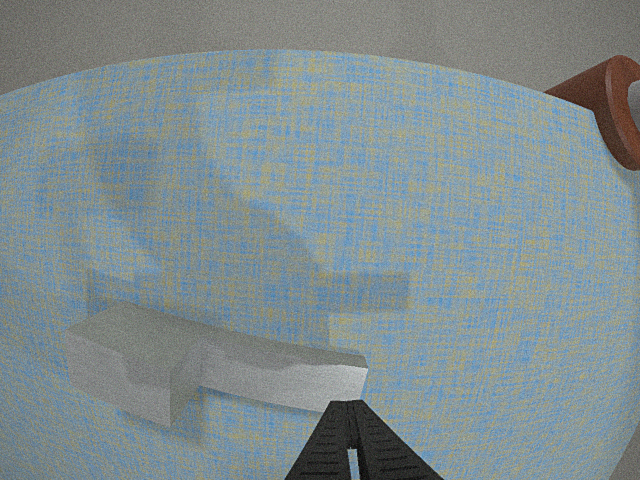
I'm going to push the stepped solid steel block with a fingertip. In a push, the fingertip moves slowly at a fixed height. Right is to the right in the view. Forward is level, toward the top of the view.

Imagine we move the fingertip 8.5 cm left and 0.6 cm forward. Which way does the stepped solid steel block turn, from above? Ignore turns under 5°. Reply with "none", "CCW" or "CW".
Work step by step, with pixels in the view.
The push goes from [346, 405] to [162, 382].
In the view, it goes mostly left.
The center of mass is at [181, 362]. Projected to the push's height, it's at [162, 382].
The push's line passes through the center of mass.
Pushing left, through the center of mass, slides it with almost no turn.
Answer: none

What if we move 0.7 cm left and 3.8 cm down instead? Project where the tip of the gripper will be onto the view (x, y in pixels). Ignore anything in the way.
[328, 366]
